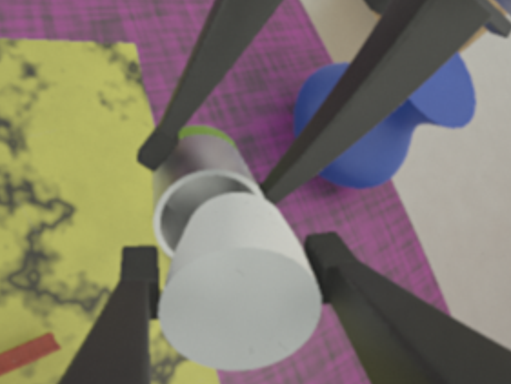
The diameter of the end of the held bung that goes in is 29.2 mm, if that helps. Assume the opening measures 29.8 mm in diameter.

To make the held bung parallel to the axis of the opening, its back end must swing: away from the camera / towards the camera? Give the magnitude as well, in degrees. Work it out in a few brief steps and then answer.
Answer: If it were straight, the held bung would be seen about 30° from end-on
It's seen about 28° from end-on
Its back end leans 30 - 28 = 2° towards the camera, so its leading end points away from the camera
Answer: Away, 2°

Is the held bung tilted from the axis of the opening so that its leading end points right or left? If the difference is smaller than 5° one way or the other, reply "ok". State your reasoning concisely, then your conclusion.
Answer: Leading end at [235, 237]
30 mm back along its center line: [239, 305]
If it were straight, that would be at [260, 305]
The difference has a component of 19.6 px left
At about 5.16 px/mm, that's 19.6 / 5.16 = 3.8 mm
Its back end leans asin(3.8 / 30) = 7° that way, so its leading end points right
Answer: Right

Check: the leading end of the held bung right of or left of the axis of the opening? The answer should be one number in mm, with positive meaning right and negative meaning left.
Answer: 4.9

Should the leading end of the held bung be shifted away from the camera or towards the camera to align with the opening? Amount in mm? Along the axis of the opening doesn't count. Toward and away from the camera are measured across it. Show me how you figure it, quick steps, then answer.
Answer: Leading end at [235, 237], opening at [211, 221]
Gap along the axis ≈ 21.6 mm
Pushed straight in, it lands at [223, 202]
Its miss has a component of 14.8 px towards the camera
Scale that way ≈ 3.0 px/mm
Offset = 14.8 / 3.0 = 4.9 mm
Answer: Away, 4.9 mm
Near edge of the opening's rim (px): [197, 177]
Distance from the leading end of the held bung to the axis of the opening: 7.0 mm
